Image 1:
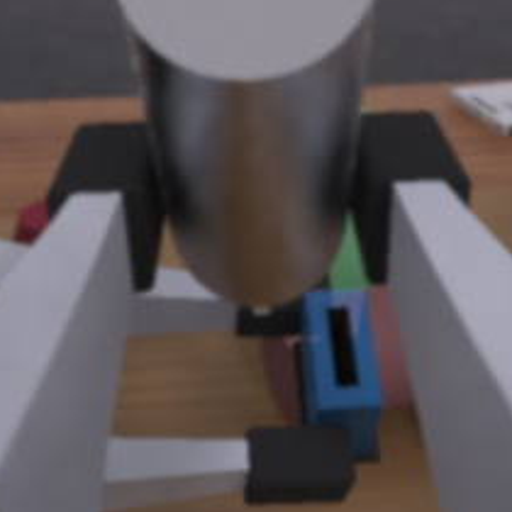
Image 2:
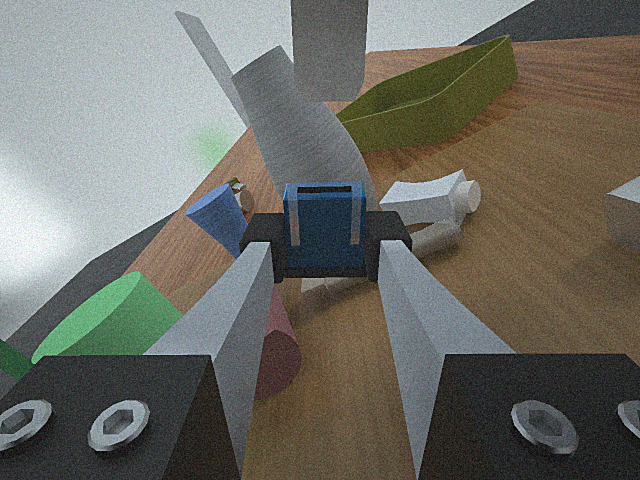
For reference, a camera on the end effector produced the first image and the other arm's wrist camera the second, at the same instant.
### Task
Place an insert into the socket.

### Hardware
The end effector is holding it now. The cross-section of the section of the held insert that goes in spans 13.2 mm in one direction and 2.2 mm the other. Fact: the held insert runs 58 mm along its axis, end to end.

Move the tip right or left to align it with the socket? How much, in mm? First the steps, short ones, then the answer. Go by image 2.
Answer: Tip at [329, 100], socket at [324, 189]
Gap along the axis ≈ 25.1 mm
Pushed straight in, it lands at [329, 212]
Its miss has a component of 4.8 px right
Scale that way ≈ 3.86 px/mm
Offset = 4.8 / 3.86 = 1.2 mm
=> Left, 1.2 mm

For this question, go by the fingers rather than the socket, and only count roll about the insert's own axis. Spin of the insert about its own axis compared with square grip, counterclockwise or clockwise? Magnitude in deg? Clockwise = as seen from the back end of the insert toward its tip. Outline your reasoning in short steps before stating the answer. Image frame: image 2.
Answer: Across its tip, its midline runs from [304, 101] to [353, 100]
Square in the fingers, that would run from [304, 101] to [353, 100]
So it's rolled about 0°
=> 0°

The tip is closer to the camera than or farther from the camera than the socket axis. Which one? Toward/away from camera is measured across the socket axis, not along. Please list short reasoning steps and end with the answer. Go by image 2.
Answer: Image 2: tip at [329, 100], socket at [324, 189]
Image 1: tip at [261, 283], socket at [342, 345]
Let g be the gap along the axis, d the offset away from image 2's camera, and s the offset to the right in image 2
s ≈ 1.2 mm
In image 2 it looks 17.4 mm out along the axis: 0.91 g + 0.41 d = 17.4
In image 1 it looks -12.8 mm across the axis (right is positive): 0.97 d + 0.24 s = -12.8
Solving: g = 25.2 mm, d = -13.5 mm
=> Closer

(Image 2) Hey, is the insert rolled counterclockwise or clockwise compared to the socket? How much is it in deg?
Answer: Clockwise, 2°

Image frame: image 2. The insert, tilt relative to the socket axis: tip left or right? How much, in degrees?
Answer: 0°
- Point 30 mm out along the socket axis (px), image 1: [355, 253]
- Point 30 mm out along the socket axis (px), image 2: [322, 66]
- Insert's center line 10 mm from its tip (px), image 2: [329, 41]
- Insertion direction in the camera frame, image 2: [0.03, 0.83, 0.56]
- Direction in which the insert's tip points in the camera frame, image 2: [0.02, 0.82, 0.57]
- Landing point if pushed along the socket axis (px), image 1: [263, 356]

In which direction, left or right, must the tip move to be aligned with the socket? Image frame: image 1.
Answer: Right

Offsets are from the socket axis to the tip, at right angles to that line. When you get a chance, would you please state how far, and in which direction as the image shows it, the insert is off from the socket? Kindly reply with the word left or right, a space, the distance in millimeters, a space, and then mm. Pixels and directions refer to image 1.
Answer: left 13.2 mm
